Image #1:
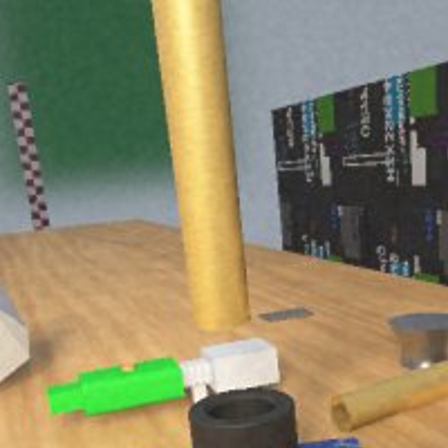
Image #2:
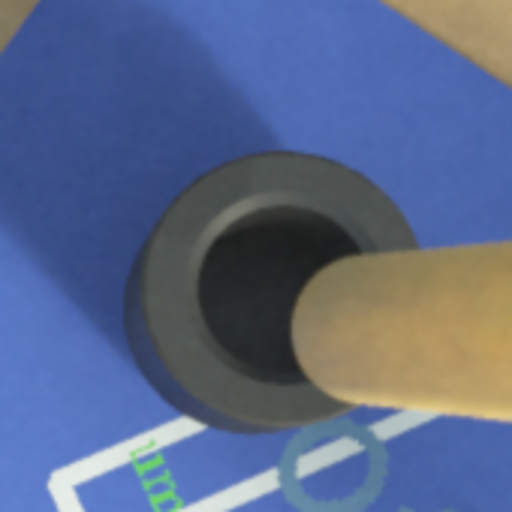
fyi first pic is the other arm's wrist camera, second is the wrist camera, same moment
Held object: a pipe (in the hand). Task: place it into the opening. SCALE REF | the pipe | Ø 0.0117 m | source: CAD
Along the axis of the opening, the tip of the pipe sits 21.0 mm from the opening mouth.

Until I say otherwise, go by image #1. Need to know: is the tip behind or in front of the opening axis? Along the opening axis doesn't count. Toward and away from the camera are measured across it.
in front

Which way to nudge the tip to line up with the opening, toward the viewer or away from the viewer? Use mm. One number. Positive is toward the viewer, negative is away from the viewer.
-5.8

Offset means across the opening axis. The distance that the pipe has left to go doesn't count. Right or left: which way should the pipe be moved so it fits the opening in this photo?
right

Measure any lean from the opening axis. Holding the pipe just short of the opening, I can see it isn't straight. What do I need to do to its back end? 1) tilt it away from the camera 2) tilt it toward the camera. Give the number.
1

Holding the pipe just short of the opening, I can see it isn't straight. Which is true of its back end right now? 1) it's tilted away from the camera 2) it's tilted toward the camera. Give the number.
2
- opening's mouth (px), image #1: (241, 405)
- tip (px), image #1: (222, 320)
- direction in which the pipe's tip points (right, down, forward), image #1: [0.08, 0.92, 0.39]
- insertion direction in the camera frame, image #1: [0.09, 0.96, 0.28]
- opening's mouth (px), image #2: (287, 287)
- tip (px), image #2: (367, 329)
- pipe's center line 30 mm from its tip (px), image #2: (478, 330)
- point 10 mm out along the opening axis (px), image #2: (301, 278)
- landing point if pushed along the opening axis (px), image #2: (331, 345)
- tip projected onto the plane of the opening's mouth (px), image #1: (232, 415)
